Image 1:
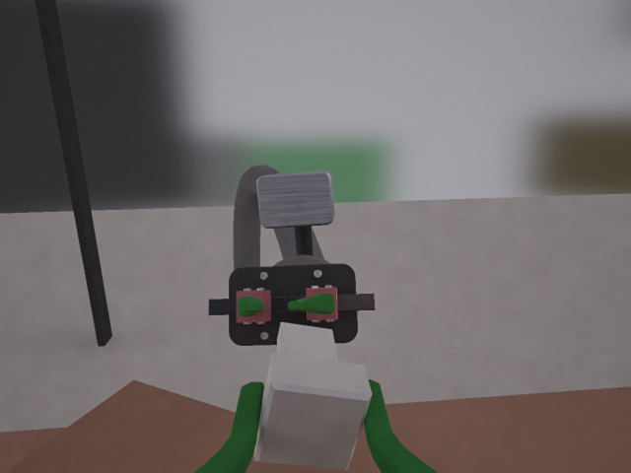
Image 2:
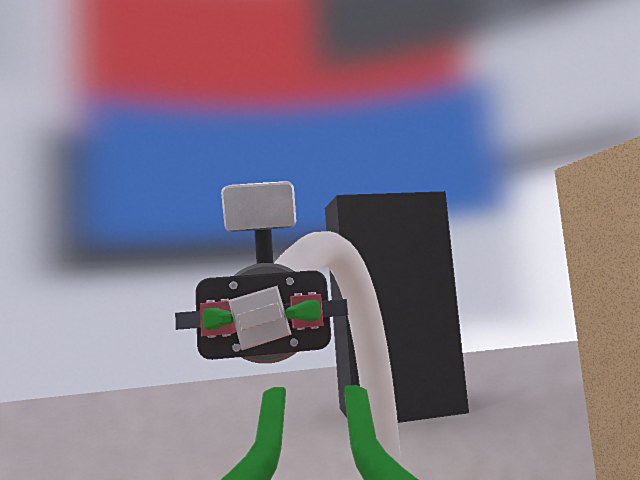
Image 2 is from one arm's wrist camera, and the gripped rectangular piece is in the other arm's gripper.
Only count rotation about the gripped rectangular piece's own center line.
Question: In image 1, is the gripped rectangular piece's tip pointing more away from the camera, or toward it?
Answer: away
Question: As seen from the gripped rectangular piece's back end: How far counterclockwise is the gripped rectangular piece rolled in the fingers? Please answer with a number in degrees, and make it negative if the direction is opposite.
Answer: -12.6
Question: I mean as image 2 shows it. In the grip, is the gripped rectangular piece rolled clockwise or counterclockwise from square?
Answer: counterclockwise
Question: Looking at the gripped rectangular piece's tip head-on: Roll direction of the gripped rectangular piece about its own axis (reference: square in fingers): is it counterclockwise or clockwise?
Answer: counterclockwise
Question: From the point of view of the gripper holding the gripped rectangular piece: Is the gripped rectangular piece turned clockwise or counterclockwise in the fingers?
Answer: clockwise
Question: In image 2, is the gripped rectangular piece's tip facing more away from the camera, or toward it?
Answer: toward
